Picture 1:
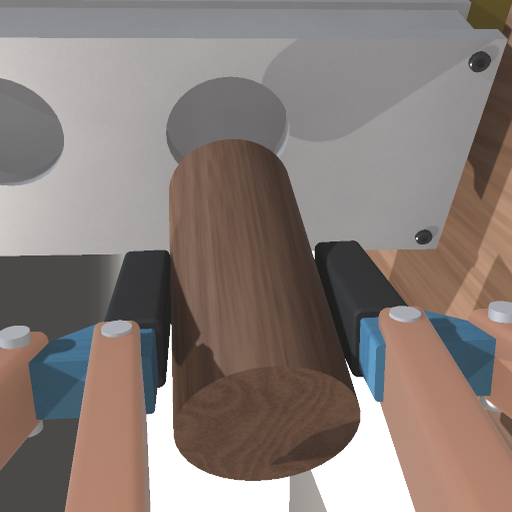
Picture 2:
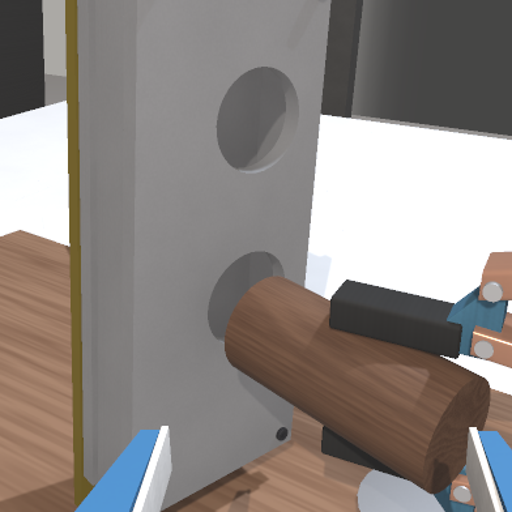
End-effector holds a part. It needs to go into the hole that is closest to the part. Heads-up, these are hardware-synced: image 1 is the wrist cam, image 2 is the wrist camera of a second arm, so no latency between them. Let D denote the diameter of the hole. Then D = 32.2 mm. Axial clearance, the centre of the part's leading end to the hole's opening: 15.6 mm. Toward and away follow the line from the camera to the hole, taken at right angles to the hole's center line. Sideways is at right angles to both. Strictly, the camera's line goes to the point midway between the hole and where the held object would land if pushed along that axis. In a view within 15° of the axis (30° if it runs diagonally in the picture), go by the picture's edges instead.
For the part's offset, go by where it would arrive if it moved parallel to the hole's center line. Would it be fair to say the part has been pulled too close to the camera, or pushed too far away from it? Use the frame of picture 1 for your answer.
pushed
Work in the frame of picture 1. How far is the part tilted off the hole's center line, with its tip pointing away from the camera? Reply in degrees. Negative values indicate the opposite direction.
3.0
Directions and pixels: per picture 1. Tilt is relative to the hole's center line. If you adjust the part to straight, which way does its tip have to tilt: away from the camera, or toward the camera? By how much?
Toward the camera, 3.0 degrees
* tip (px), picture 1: (229, 192)
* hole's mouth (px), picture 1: (227, 133)
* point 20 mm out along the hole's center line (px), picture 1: (233, 178)
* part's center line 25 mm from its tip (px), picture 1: (239, 257)
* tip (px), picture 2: (262, 323)
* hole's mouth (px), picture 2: (248, 298)
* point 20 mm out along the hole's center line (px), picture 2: (290, 323)
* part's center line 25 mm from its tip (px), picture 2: (325, 359)
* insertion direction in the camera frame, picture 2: [-0.71, -0.27, 0.65]
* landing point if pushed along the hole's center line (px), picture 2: (230, 303)
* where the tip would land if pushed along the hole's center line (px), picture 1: (225, 157)
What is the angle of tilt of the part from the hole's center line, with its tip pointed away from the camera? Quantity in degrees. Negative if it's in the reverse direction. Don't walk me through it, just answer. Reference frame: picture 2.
-3.2
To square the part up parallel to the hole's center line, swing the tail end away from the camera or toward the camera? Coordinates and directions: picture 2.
toward
